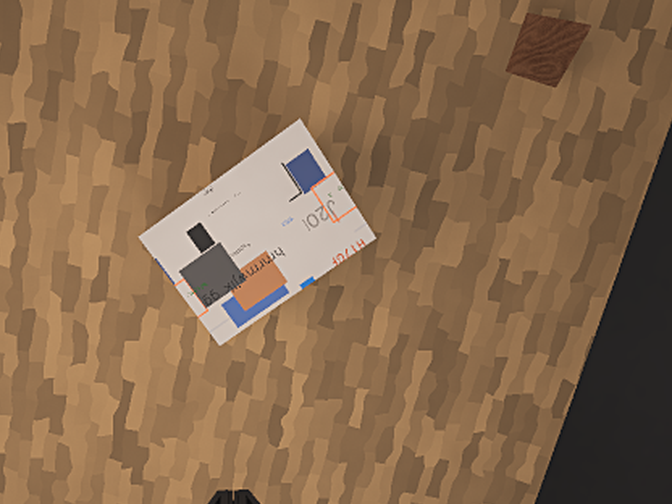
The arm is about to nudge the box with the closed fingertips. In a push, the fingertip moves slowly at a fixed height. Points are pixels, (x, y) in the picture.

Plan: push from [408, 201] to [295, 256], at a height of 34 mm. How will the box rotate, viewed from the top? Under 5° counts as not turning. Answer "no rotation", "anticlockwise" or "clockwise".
clockwise
